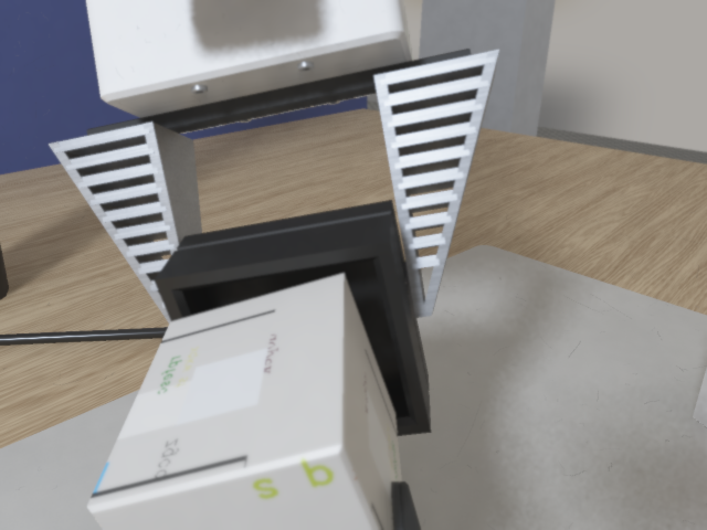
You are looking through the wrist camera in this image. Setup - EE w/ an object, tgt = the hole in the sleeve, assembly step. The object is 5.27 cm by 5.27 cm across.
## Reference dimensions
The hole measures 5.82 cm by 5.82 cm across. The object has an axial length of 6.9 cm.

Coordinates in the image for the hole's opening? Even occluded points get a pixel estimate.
(299, 360)
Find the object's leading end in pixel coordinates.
(287, 367)
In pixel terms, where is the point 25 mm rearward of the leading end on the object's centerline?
(280, 424)
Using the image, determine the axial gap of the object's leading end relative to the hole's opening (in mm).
3
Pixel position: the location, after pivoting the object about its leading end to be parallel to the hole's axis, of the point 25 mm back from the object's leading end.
(272, 425)
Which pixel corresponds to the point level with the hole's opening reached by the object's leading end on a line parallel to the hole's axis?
(289, 361)
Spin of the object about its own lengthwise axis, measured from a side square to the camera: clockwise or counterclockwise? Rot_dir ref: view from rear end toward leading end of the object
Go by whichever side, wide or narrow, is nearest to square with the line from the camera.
counterclockwise
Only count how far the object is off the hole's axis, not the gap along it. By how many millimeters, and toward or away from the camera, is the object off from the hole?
1 mm away from the camera.
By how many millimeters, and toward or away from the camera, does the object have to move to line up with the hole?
1 mm toward the camera.
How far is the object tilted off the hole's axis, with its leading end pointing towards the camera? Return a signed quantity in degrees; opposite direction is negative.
-2
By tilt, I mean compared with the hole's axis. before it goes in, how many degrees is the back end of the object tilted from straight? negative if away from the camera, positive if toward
+2°
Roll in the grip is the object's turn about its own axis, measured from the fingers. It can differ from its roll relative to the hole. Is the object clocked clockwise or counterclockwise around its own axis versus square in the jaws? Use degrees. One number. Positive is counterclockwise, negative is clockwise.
16
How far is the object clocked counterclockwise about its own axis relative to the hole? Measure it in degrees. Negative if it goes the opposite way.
5
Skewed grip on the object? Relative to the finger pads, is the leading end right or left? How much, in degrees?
0 deg
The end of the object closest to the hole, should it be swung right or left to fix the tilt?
It should be swung right.
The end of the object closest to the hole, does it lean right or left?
It leans left.
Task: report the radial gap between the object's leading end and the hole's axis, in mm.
3
